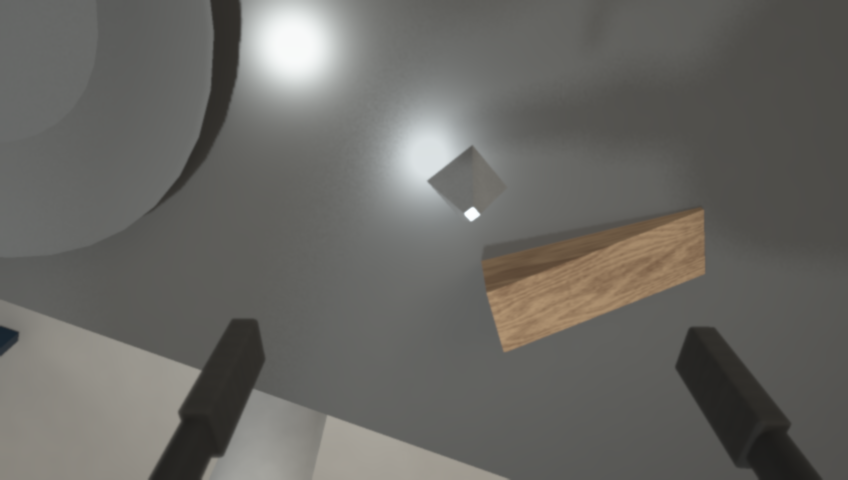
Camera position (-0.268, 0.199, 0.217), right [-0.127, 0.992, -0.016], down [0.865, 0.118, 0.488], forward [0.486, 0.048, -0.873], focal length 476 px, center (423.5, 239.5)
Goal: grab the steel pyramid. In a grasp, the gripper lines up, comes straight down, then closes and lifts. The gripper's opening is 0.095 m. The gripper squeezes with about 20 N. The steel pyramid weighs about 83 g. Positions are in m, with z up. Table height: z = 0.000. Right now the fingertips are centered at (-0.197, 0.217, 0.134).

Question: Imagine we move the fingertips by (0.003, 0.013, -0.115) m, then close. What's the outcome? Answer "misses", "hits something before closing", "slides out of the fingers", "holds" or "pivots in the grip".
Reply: slides out of the fingers
